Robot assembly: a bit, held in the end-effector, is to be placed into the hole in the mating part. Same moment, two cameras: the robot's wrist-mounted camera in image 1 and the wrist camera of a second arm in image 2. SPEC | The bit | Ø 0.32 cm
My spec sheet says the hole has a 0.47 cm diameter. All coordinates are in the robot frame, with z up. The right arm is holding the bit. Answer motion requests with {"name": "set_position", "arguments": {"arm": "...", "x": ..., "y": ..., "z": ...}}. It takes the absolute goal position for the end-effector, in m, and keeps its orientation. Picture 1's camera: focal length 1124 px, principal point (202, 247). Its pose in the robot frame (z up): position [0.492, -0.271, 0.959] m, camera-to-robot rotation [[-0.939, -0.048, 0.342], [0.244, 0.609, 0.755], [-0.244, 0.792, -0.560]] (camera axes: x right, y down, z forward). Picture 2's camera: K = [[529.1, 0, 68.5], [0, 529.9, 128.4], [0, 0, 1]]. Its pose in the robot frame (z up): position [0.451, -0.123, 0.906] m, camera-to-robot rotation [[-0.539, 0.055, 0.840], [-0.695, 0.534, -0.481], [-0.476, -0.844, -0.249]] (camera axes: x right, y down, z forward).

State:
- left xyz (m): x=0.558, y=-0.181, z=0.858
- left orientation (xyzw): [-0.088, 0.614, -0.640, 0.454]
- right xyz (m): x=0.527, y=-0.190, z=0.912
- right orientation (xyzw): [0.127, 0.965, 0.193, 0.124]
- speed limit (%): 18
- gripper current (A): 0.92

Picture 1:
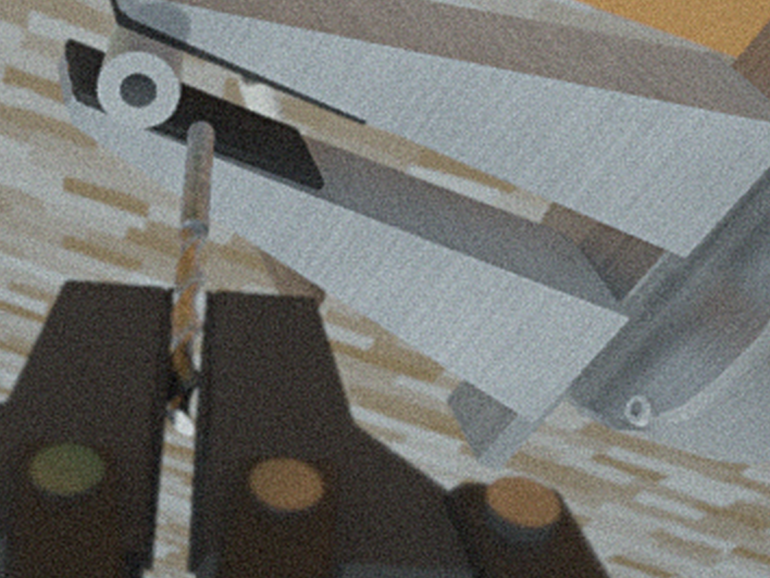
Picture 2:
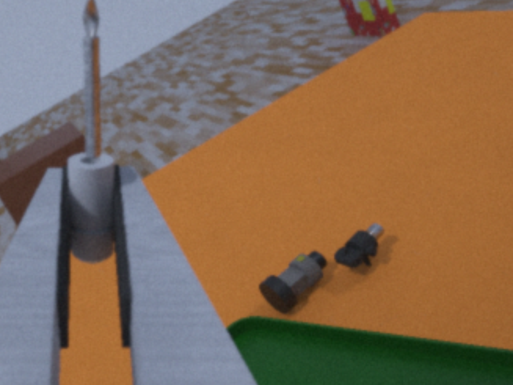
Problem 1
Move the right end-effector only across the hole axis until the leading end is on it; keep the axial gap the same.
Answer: {"name": "set_position", "arguments": {"arm": "right", "x": 0.534, "y": -0.195, "z": 0.912}}

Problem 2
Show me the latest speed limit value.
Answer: 18%

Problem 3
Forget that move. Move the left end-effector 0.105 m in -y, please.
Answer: {"name": "set_position", "arguments": {"arm": "left", "x": 0.558, "y": -0.286, "z": 0.858}}
